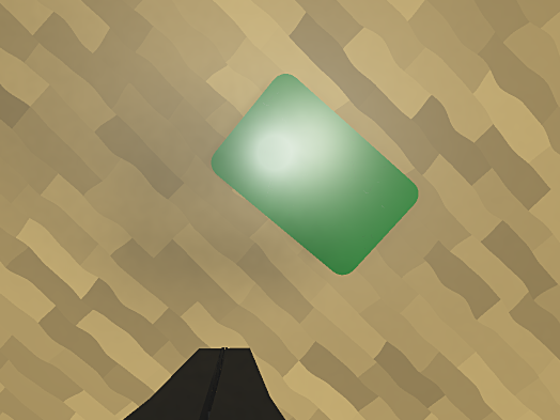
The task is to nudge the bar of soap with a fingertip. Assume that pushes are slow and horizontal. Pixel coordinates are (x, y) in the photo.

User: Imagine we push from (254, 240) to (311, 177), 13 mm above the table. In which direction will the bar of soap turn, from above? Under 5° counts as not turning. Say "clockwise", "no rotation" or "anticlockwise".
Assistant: no rotation
